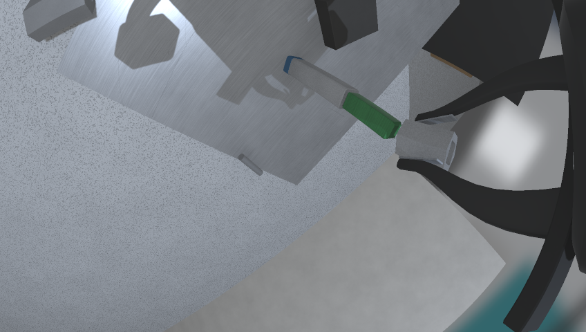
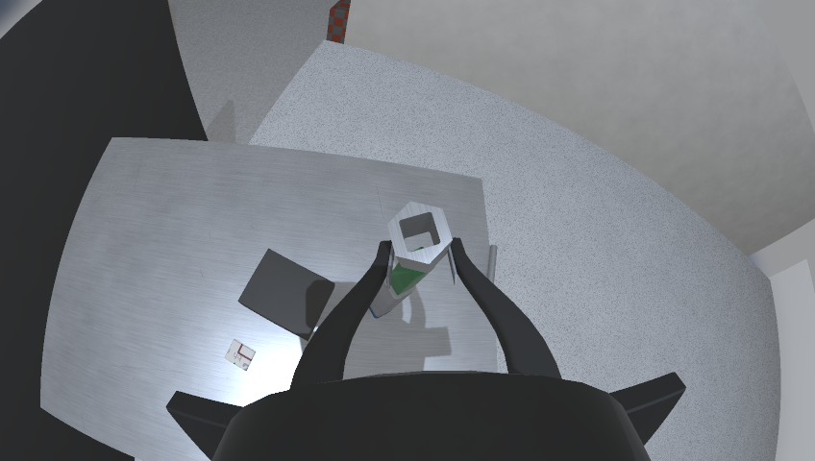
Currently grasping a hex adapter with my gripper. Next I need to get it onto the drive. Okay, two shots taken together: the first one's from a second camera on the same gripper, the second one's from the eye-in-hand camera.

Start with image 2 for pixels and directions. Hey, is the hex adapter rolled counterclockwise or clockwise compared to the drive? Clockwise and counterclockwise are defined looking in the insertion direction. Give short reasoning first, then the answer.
Across its leading end, its midline runs from [397, 254] to [442, 241]
Matched to the drive, that would run from [400, 259] to [440, 236]
So it's rolled about 15° clockwise
Answer: Clockwise
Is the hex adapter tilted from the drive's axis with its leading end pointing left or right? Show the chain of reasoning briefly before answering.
Leading end at [420, 247]
30 mm back along its center line: [419, 233]
If it were straight, that would be at [442, 220]
The difference has a component of 21.7 px left
At about 2.46 px/mm, that's 21.7 / 2.46 = 8.8 mm
Its tail end leans asin(8.8 / 30) = 17° that way, so its leading end points right
Answer: Right
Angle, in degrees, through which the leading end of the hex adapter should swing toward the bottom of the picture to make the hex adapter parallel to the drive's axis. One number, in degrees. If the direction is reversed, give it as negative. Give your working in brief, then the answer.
Leading end at [420, 247]
30 mm back along its center line: [419, 233]
If it were straight, that would be at [442, 220]
The difference has a component of 13.3 px toward the bottom of the picture
At about 2.32 px/mm, that's 13.3 / 2.32 = 5.7 mm
Its tail end leans asin(5.7 / 30) = 11° that way, so its leading end points toward the top of the picture
Answer: 11
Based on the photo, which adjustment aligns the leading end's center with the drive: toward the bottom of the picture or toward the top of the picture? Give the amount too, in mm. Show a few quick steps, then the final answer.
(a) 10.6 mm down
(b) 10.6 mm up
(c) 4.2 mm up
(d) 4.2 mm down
Leading end at [420, 247], drive at [419, 260]
Gap along the axis ≈ 6.2 mm
Pushed straight on, it lands at [416, 252]
Its miss has a component of 7.9 px toward the top of the picture
Scale that way ≈ 1.9 px/mm
Offset = 7.9 / 1.9 = 4.2 mm
Answer: d
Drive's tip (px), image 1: [394, 131]
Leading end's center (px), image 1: [404, 138]
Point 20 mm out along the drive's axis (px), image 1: [418, 151]
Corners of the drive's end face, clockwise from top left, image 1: [394, 124], [402, 124], [394, 138], [386, 139]
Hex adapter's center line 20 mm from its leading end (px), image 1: [432, 147]
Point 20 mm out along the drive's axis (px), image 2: [433, 245]
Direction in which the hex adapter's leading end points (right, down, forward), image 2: [0.05, 0.24, 0.97]
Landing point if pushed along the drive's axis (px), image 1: [397, 132]
